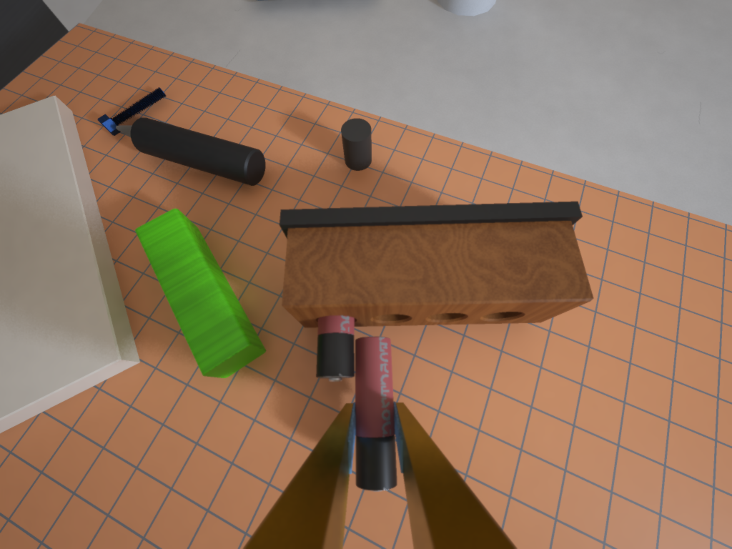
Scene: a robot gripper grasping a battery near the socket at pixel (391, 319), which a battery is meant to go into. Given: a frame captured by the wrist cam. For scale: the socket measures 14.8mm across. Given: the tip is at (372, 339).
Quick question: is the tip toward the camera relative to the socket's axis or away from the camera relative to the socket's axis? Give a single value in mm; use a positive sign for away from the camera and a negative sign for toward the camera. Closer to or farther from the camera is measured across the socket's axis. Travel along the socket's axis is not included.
3.8

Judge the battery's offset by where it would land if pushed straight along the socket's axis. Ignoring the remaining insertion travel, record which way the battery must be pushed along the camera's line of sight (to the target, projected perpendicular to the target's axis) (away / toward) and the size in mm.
Toward, 3.8 mm
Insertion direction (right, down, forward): [-0.02, -0.93, 0.36]
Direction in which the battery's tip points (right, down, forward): [-0.02, -0.93, 0.36]
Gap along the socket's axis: 7.0 mm
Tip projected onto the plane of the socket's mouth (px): (372, 321)
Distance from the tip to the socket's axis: 8.5 mm
